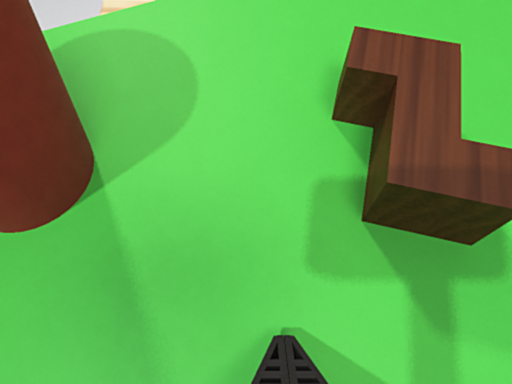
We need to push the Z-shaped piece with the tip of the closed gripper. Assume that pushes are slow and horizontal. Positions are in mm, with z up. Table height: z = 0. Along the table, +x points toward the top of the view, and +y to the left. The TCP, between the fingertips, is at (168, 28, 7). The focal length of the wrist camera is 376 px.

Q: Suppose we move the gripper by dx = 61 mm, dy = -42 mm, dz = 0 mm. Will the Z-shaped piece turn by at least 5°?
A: No

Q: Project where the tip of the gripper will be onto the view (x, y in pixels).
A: (379, 185)

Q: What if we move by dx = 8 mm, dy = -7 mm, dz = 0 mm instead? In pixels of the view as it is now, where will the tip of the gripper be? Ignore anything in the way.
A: (304, 317)

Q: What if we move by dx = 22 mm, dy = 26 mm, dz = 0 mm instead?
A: (211, 277)

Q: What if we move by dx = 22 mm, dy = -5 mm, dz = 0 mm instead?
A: (294, 278)
